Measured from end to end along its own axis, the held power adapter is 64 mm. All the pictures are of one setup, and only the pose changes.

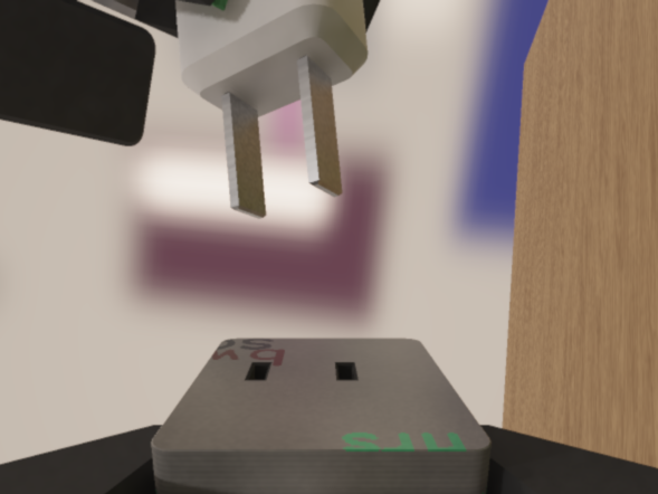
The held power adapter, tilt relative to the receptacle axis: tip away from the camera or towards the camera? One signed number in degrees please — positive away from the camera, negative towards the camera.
-19

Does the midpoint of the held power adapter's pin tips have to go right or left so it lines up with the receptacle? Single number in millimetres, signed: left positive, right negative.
-2.0

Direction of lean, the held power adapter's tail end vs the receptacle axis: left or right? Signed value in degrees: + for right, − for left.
-4

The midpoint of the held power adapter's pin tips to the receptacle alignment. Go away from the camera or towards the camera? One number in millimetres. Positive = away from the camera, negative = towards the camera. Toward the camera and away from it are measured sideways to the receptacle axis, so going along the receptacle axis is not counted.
-1.6

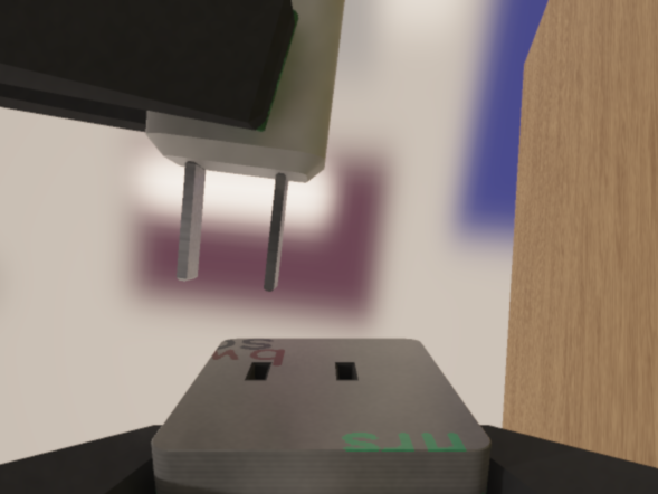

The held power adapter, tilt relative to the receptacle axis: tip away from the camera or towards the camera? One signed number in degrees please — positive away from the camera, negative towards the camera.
-4

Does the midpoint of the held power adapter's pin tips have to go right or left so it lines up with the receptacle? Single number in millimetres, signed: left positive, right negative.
-10.5

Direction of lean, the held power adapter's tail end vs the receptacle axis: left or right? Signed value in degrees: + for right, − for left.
+8

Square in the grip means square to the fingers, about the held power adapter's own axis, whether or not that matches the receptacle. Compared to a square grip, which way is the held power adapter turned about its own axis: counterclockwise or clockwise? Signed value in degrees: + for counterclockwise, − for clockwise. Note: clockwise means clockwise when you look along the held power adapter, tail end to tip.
0

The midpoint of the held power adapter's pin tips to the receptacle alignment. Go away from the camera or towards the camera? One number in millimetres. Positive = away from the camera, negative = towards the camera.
-7.6

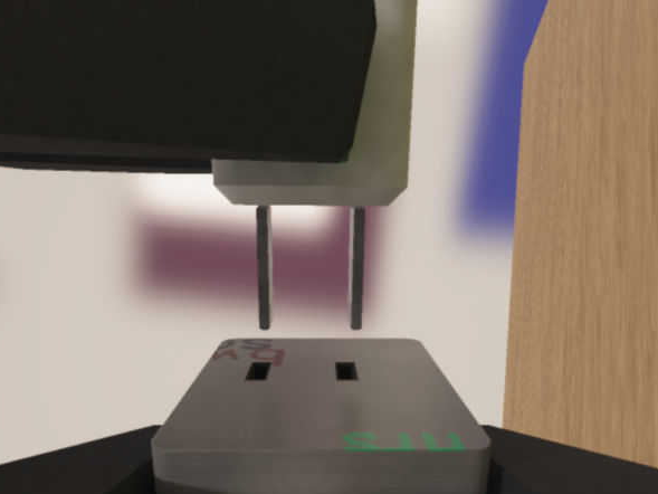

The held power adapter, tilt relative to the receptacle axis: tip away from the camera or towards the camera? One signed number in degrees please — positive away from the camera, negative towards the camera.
+1

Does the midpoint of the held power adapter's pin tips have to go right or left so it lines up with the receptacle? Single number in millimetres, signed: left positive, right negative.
+1.2

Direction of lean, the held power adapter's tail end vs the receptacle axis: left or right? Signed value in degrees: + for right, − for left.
0

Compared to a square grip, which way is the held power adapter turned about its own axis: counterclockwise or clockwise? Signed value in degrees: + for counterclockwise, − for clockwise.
0

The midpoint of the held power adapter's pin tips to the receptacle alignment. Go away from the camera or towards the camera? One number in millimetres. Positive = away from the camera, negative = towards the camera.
-1.3
